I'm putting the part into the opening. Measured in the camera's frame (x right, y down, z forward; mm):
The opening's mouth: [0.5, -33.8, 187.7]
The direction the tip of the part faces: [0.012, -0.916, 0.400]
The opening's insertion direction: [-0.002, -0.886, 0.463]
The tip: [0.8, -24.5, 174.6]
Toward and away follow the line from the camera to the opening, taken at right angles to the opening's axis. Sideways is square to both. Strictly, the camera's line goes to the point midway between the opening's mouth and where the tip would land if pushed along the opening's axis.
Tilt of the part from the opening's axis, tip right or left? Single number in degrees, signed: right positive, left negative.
1

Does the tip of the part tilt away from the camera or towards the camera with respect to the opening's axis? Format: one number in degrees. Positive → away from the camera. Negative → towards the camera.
-4

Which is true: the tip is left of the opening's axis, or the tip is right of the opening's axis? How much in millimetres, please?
right, 0.3 mm

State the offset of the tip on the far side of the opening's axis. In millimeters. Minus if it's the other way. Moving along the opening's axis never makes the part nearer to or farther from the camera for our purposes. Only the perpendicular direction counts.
-7.3
